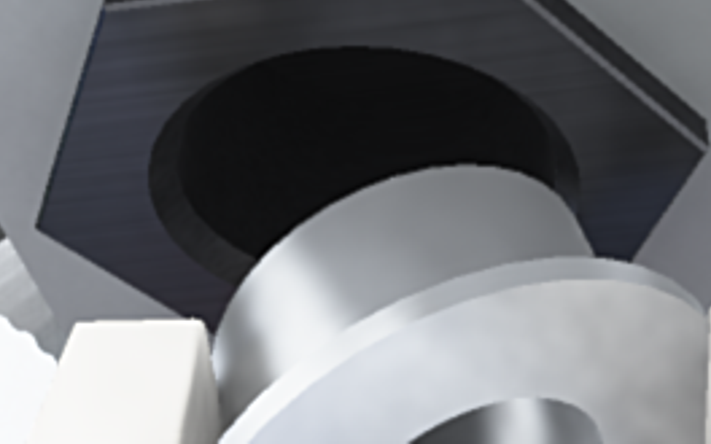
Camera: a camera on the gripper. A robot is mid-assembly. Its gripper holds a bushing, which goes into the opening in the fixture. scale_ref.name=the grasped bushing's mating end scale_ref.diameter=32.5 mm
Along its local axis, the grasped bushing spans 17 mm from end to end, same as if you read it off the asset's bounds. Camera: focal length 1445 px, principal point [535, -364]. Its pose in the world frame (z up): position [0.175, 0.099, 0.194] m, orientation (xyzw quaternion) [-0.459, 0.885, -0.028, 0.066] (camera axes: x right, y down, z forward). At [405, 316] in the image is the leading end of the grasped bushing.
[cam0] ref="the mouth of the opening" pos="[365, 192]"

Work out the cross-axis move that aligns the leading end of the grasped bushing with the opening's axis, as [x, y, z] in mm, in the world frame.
[5.7, -0.1, 4.3]
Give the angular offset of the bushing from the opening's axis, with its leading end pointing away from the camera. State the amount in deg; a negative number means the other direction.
+8
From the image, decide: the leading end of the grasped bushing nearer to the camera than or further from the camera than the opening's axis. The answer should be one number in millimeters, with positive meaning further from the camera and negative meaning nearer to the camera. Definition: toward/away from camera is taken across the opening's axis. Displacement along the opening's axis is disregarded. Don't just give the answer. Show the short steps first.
Leading end at [405, 316], opening at [365, 192]
Gap along the axis ≈ 7.6 mm
Pushed straight in, it lands at [410, 235]
Its miss has a component of 40.9 px further from the camera
Scale that way ≈ 7.08 px/mm
Offset = 40.9 / 7.08 = 5.8 mm
Final answer: +5.8
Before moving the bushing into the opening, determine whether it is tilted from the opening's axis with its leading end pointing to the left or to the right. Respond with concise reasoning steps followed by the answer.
Leading end at [405, 316]
10 mm back along its center line: [443, 419]
If it were straight, that would be at [398, 436]
The difference has a component of 43.5 px to the right
At about 12.77 px/mm, that's 43.5 / 12.77 = 3.4 mm
Its back end leans asin(3.4 / 10) = 20° that way, so its leading end points to the left
Final answer: Left
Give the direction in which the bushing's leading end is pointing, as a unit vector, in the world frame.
[0.67, 0.07, -0.74]
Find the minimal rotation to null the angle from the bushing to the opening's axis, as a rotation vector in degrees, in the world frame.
[-16, 5, -14]
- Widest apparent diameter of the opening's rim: 385 px
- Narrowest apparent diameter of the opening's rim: 239 px
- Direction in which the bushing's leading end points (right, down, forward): [-0.37, -0.42, 0.83]
